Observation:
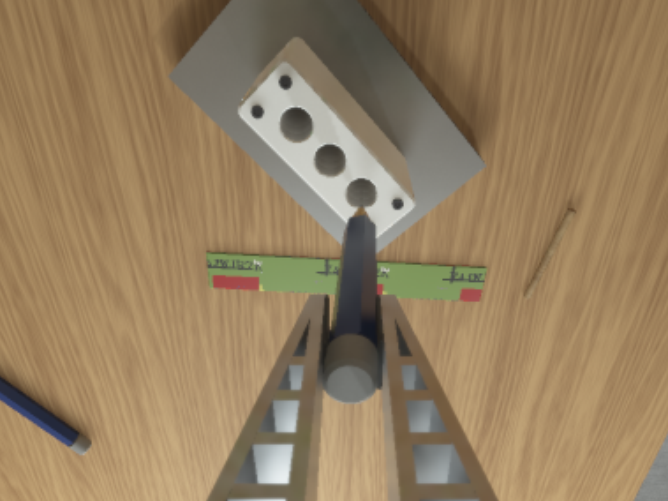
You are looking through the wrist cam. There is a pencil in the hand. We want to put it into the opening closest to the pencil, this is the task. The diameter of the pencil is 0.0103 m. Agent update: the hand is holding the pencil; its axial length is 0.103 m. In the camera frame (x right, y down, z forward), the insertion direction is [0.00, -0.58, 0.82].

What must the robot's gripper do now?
Swing the pencil's tail end 5° away from the camera, pivoting on its leading end. Move the pencil 3.1 mm towards the camera. Then guide it straight in.

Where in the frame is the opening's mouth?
[361, 193]

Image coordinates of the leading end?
[361, 206]

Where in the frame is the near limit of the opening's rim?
[360, 178]

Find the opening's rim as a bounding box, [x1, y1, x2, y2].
[346, 178, 376, 207]

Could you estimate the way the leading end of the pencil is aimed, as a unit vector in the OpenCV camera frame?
[0.03, -0.50, 0.87]

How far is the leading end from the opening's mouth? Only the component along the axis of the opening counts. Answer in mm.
3.8 mm

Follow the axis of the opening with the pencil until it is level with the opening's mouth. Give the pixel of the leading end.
[361, 201]
